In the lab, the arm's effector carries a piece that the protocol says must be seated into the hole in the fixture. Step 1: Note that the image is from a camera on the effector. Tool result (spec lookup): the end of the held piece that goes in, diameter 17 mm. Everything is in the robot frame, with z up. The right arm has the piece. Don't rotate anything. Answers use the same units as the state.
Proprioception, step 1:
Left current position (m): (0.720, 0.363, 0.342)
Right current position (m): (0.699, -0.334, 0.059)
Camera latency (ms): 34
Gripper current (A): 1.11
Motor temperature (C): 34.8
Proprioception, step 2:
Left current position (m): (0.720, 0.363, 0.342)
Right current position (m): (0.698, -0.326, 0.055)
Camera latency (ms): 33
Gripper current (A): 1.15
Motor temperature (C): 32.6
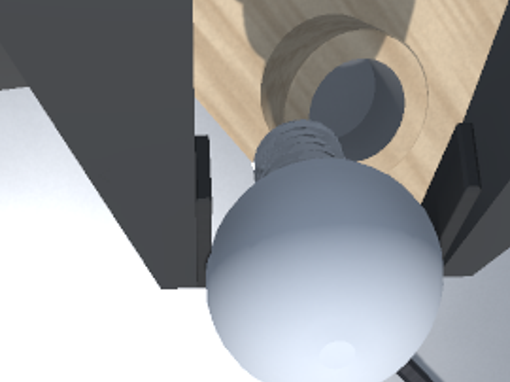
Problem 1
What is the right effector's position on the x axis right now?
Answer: 0.698 m
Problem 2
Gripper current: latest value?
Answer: 1.15 A
